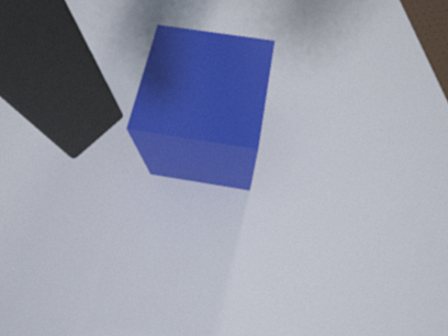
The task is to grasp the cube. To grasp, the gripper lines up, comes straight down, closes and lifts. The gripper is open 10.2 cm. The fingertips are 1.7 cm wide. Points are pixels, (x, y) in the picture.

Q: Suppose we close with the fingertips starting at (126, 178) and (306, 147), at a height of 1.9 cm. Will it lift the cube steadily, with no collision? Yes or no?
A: Yes
